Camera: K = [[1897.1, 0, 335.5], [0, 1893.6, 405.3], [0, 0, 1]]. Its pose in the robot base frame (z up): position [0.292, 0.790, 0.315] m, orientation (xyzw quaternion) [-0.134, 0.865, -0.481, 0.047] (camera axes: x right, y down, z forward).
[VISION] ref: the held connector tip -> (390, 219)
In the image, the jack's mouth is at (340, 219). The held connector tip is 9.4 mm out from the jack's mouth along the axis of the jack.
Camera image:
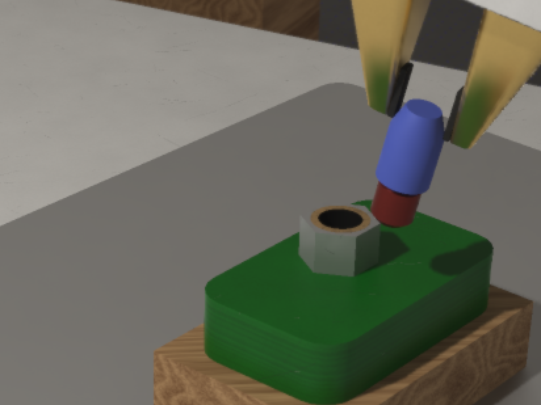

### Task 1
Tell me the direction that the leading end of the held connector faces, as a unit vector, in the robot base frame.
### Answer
[0.21, -0.03, -0.98]
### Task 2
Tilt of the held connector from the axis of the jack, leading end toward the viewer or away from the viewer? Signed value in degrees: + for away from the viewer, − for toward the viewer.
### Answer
5
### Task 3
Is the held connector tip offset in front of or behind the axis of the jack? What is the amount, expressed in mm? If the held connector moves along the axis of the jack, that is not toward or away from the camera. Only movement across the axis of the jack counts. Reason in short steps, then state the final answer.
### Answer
Leading end at (390, 219), jack at (340, 219)
Gap along the axis ≈ 9.4 mm
Pushed straight in, it lands at (388, 248)
Its miss has a component of 26.0 px toward the viewer
Scale that way ≈ 1.53 px/mm
Offset = 26.0 / 1.53 = 17.0 mm
Answer: 17.0 mm in front
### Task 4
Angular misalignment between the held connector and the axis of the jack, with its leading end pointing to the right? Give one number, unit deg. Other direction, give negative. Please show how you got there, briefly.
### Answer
Leading end at (390, 219)
30 mm back along its center line: (417, 131)
If it were straight, that would be at (396, 124)
The difference has a component of 20.7 px to the right
At about 3.55 px/mm, that's 20.7 / 3.55 = 5.8 mm
Its top leans asin(5.8 / 30) = 11° that way, so its leading end points to the left
Answer: -11
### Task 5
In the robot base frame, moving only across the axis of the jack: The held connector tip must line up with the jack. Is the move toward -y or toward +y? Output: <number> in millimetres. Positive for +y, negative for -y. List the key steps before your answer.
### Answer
Move to the right ≈ -14.7 mm, along [-0.97, -0.24, 0.00]
Move away from the viewer ≈ 17.0 mm, along [0.24, -0.97, 0.00]
y: -14.7 × -0.24 + 17.0 × -0.97 = -13.0 mm
Answer: -13.0
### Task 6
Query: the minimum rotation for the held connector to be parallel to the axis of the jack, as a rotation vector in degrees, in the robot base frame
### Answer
[2, 12, 0]
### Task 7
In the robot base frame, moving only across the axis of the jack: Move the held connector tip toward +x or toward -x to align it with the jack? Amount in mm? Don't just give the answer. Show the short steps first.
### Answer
Move to the right ≈ -14.7 mm, along [-0.97, -0.24, 0.00]
Move away from the viewer ≈ 17.0 mm, along [0.24, -0.97, 0.00]
x: -14.7 × -0.97 + 17.0 × 0.24 = 18.3 mm
Answer: 18.3 mm +x
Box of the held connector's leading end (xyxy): [375, 210, 405, 228]
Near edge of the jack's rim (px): (339, 229)
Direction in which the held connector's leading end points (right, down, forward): [-0.24, 0.77, 0.59]
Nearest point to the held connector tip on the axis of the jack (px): (341, 190)
